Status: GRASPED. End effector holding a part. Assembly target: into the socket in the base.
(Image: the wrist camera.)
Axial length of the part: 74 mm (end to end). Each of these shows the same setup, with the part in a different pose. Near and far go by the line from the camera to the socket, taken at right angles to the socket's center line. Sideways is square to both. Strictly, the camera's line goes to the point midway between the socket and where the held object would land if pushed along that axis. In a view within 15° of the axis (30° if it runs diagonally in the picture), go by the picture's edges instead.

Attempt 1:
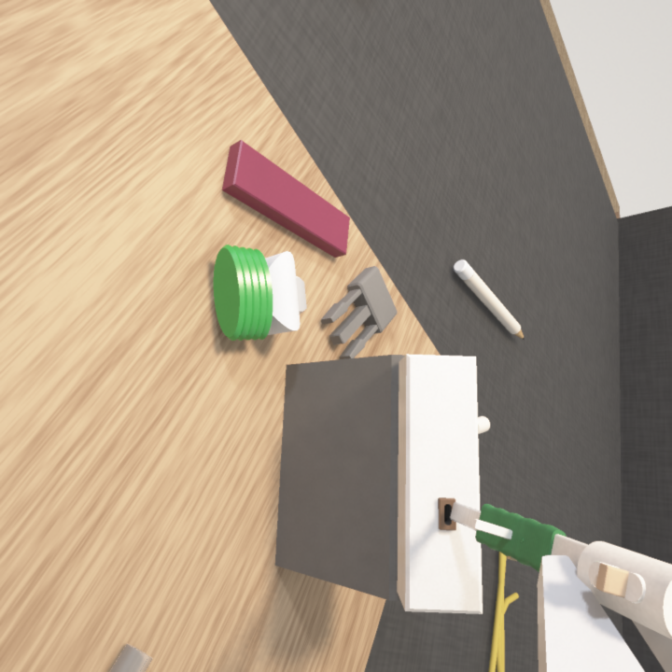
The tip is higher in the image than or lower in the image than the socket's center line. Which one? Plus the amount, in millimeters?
higher, 1.3 mm
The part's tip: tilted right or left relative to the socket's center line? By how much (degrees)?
left, 15°
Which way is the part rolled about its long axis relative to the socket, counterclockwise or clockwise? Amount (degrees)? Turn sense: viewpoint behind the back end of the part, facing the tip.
clockwise, 16°
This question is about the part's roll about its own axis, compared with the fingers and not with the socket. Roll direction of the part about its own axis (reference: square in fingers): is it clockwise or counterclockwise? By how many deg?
clockwise, 18°
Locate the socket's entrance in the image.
x=448, y=514
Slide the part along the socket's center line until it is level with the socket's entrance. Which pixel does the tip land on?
x=452, y=510

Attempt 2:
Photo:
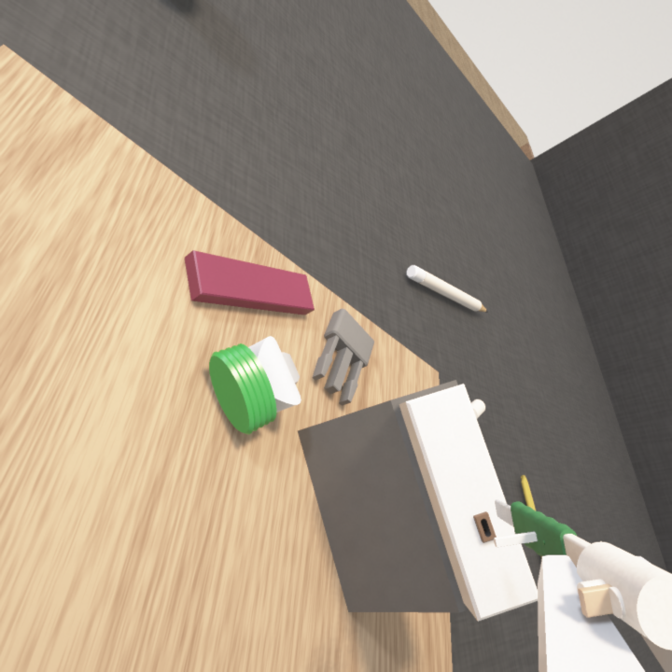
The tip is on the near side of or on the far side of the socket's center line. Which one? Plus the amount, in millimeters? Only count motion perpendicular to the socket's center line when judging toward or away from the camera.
near side, 7.5 mm
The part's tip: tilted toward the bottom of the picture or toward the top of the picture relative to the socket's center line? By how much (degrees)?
up, 2°
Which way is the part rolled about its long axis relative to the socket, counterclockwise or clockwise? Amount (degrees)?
clockwise, 9°
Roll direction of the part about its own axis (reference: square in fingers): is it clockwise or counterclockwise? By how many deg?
counterclockwise, 8°
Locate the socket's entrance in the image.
x=485, y=527
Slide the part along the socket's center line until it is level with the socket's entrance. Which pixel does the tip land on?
x=475, y=497

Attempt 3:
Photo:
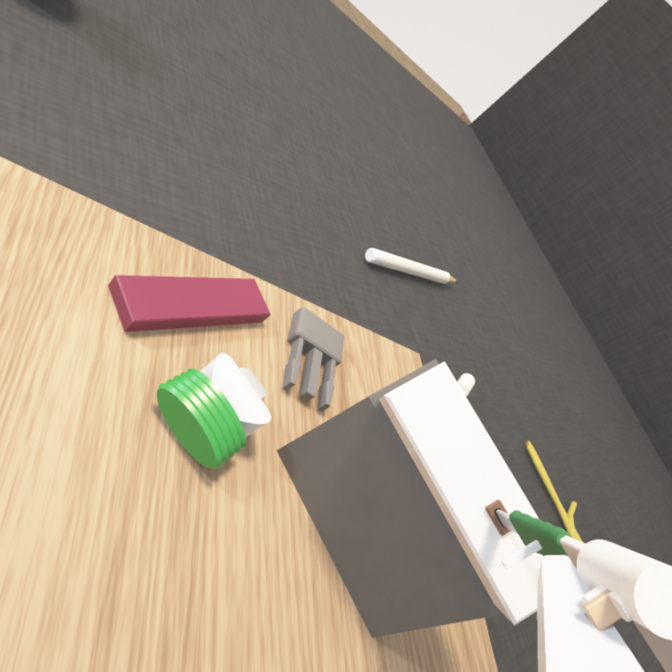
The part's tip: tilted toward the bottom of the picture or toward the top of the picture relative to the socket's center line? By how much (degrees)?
0°
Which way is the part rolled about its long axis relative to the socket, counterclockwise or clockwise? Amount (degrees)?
0°
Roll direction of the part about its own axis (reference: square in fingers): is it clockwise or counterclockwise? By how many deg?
counterclockwise, 29°
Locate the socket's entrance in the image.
x=501, y=517
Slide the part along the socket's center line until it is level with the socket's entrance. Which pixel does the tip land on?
x=501, y=518

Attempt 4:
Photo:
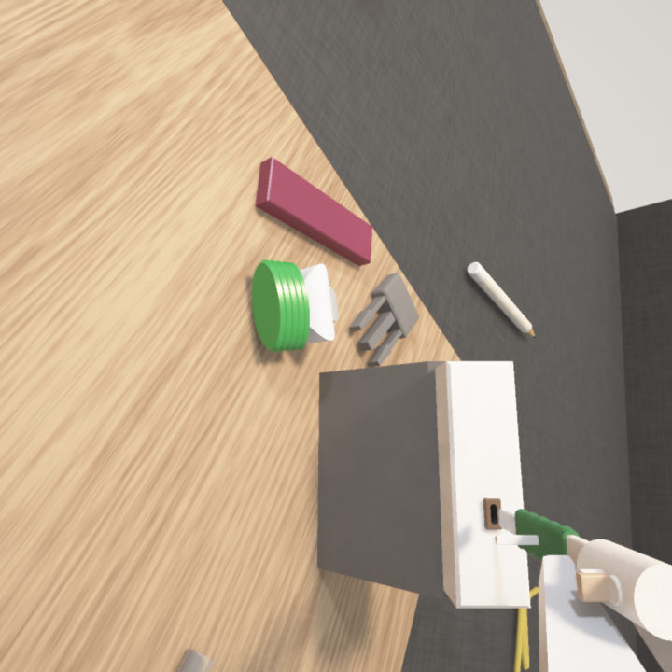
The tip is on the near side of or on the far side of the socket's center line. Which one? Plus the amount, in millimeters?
0.0 mm
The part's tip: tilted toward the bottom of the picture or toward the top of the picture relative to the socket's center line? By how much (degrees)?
0°
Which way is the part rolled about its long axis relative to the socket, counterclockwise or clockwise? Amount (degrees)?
0°
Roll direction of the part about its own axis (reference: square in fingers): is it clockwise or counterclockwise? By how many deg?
0°
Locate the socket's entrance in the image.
x=494, y=514
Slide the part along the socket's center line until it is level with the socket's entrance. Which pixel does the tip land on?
x=494, y=514

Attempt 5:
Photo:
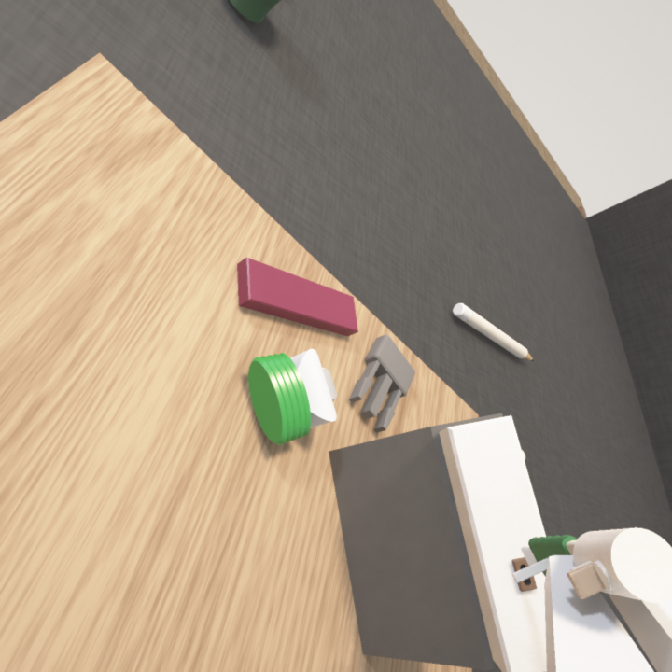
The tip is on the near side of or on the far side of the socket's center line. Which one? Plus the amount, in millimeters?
near side, 5.9 mm
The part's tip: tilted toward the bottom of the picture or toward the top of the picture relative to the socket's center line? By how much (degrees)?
down, 5°
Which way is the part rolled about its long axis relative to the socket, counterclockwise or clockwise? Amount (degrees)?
counterclockwise, 12°
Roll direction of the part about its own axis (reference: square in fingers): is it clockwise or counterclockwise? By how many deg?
counterclockwise, 21°
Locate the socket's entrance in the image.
x=525, y=574
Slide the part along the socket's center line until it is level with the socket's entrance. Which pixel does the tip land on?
x=513, y=550
